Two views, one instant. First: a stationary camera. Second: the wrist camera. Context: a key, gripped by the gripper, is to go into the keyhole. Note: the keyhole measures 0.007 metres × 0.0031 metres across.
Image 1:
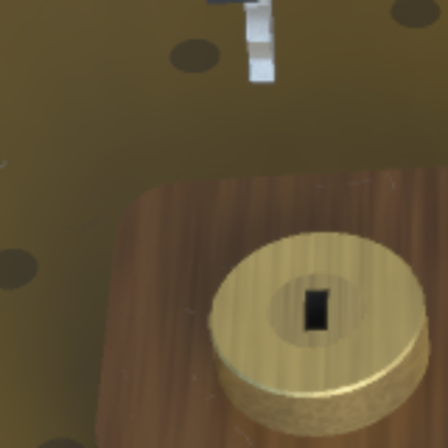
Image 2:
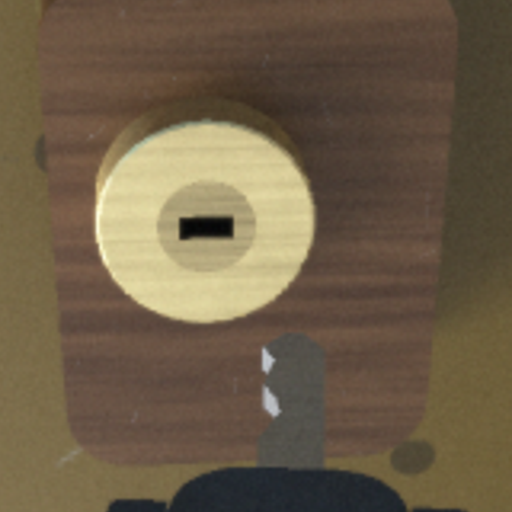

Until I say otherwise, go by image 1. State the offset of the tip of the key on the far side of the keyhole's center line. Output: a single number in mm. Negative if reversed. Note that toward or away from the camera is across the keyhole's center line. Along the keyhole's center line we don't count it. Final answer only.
7.7
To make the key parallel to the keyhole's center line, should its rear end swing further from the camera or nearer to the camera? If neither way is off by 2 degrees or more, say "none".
further
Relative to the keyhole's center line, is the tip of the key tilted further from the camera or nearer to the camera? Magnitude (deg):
further, 7 degrees
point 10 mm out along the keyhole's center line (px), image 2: (211, 264)
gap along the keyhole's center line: 34.7 mm
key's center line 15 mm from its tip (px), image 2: (291, 425)
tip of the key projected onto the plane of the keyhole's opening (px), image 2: (264, 203)
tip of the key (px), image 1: (263, 75)
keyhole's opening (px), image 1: (316, 310)
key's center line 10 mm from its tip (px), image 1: (259, 22)
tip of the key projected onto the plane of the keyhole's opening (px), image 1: (294, 268)
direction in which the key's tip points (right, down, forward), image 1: [0.07, 0.71, 0.70]
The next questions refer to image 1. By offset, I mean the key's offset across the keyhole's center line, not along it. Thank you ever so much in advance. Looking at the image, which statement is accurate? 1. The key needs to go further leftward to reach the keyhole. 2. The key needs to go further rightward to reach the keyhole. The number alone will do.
2
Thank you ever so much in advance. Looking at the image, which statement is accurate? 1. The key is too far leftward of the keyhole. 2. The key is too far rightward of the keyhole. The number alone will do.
1
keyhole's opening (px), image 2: (206, 227)
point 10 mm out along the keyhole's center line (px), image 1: (307, 256)
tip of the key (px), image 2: (293, 343)
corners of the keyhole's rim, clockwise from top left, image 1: (304, 290), (328, 289), (327, 330), (303, 331)
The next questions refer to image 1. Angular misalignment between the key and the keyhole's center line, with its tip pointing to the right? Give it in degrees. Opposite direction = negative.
-3
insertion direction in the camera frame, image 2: [-0.09, -0.62, 0.78]
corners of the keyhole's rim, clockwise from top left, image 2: (178, 217), (234, 215), (234, 237), (179, 239)
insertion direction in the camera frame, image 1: [0.13, 0.79, 0.60]
